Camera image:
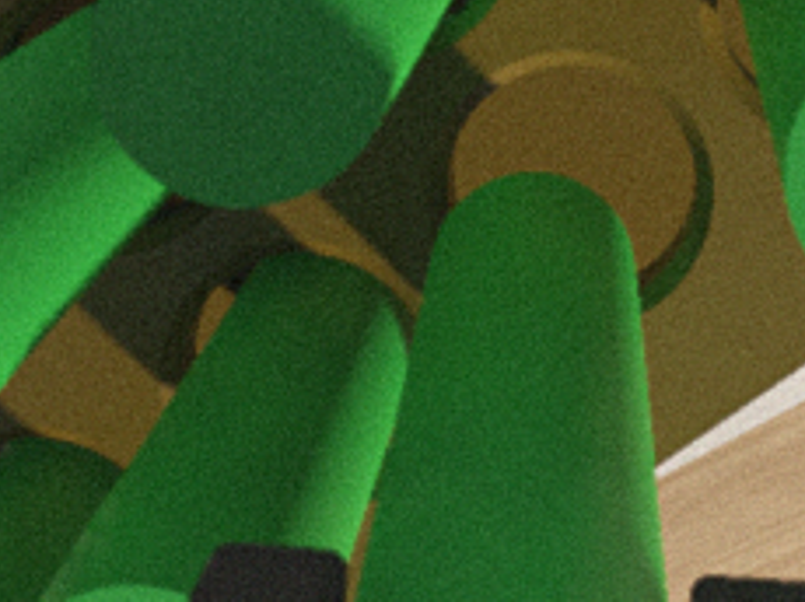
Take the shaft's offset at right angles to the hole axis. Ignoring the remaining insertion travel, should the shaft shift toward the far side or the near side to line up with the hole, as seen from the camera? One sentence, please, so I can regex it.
It should shift toward the near side.
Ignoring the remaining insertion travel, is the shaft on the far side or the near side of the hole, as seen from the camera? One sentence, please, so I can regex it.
It is on the far side.
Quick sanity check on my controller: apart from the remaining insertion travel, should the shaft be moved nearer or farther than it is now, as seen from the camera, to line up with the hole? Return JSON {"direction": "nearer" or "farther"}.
{"direction": "nearer"}
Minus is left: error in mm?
-2 mm
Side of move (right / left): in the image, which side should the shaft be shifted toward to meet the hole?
Right
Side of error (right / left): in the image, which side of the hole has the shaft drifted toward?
Left
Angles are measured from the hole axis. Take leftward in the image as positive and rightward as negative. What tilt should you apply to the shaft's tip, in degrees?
-2.5°
